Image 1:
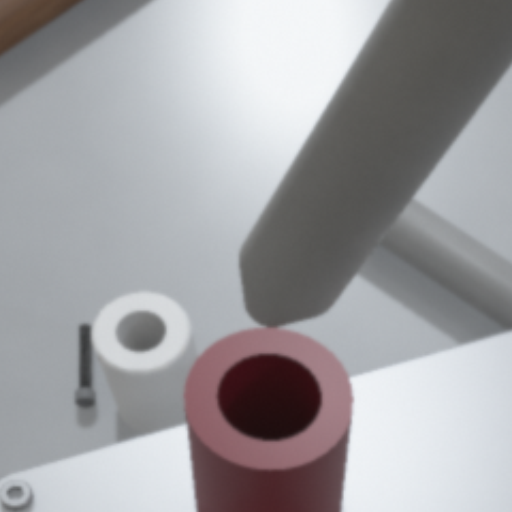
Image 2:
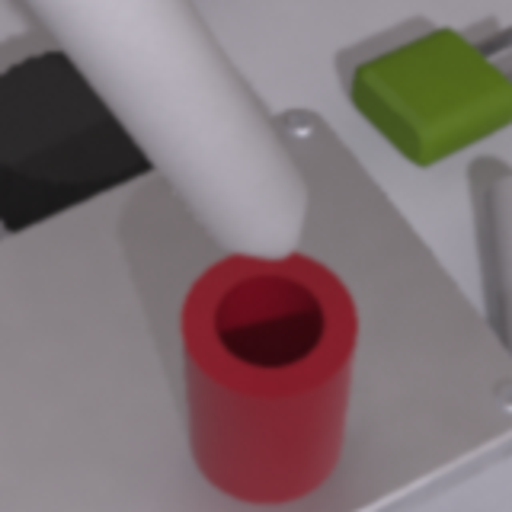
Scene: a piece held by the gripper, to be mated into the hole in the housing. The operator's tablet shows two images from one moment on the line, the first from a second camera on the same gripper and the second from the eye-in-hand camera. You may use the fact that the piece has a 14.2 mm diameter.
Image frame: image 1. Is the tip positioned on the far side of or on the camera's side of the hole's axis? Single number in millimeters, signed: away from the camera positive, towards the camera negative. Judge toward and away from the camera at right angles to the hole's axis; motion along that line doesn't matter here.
1.0
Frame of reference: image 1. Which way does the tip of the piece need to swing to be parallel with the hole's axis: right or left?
Right
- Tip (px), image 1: (266, 308)
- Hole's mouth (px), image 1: (270, 396)
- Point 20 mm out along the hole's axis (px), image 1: (270, 319)
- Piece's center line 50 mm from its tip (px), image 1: (433, 59)
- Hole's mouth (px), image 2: (269, 320)
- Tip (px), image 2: (277, 238)
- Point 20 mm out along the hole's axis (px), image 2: (271, 238)
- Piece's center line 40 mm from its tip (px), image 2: (150, 56)
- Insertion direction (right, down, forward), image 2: [0.15, 0.42, 0.90]
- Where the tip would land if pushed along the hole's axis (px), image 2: (274, 325)
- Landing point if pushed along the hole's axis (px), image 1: (266, 390)
